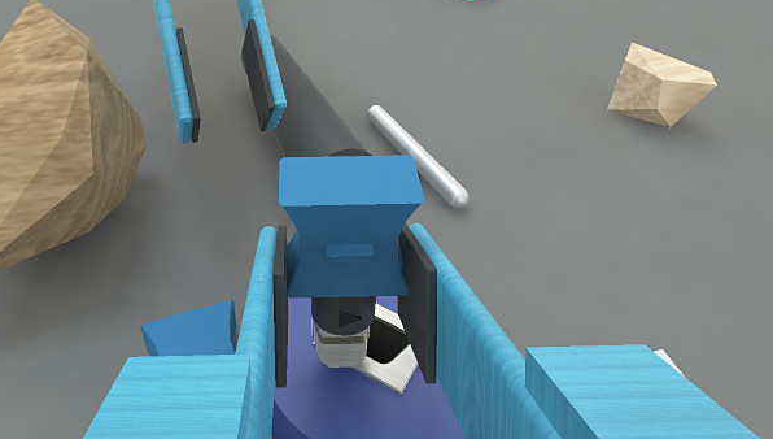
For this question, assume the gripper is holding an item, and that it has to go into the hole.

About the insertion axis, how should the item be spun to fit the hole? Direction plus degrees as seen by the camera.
CW 34°

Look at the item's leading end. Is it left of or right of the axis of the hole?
Left

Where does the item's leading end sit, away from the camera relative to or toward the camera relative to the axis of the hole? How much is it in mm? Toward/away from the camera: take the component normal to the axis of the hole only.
Toward, 8 mm

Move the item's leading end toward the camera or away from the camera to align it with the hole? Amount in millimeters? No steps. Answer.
Away, 8 mm

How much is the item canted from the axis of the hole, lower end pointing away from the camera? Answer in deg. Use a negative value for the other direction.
0
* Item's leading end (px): x=340, y=356
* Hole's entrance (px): x=374, y=337
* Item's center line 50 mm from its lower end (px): x=347, y=217
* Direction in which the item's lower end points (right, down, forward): [0.00, 0.81, 0.58]
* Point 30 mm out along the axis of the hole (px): x=381, y=261
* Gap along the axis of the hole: 2 mm
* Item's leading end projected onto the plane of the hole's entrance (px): x=340, y=359
